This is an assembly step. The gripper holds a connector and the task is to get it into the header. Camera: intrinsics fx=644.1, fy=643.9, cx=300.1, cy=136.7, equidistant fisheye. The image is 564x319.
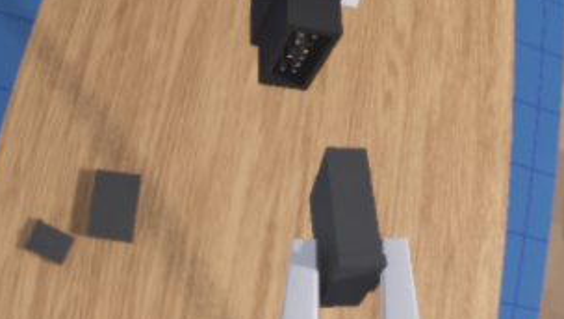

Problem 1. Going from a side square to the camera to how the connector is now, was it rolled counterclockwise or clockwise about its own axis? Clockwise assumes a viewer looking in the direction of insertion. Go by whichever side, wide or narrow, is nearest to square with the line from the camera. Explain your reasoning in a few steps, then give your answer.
Across its leading end, its midline runs from (316, 172) to (355, 173)
Square to the camera, that would run from (316, 175) to (355, 170)
So it's rolled about 15° clockwise
Final answer: clockwise
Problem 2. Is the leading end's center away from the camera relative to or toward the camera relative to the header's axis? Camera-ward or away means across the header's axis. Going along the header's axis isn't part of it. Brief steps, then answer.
Leading end at (336, 172), header at (298, 60)
Gap along the axis ≈ 21.1 mm
Pushed straight in, it lands at (330, 78)
Its miss has a component of 19.7 px away from the camera
Scale that way ≈ 2.72 px/mm
Offset = 19.7 / 2.72 = 7.2 mm
Final answer: away
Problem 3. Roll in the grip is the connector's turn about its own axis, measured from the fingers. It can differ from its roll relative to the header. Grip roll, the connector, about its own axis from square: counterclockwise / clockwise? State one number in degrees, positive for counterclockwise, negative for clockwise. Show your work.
Across its leading end, its midline runs from (316, 172) to (355, 173)
Square in the fingers, that would run from (316, 174) to (355, 170)
So it's rolled about 13° clockwise
Final answer: -13
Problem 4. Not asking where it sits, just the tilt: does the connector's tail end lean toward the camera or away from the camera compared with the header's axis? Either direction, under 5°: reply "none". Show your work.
If it were straight, the connector would be seen about 66° from end-on
It's seen about 59° from end-on
Its tail end leans 66 - 59 = 7° toward the camera, so its leading end points away from the camera
Final answer: toward
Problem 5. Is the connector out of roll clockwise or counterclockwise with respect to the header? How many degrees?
counterclockwise, 9°
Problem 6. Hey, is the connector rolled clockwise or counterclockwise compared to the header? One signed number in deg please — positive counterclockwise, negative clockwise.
+9
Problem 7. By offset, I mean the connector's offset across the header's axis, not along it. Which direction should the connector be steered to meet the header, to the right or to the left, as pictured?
It should be steered to the left.
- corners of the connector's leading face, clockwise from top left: (325, 145), (366, 146), (345, 196), (308, 195)
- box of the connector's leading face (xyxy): [308, 145, 366, 196]
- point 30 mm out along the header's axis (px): (302, 204)
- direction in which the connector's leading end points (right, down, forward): [-0.08, -0.82, 0.56]
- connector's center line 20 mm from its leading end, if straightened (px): (341, 274)
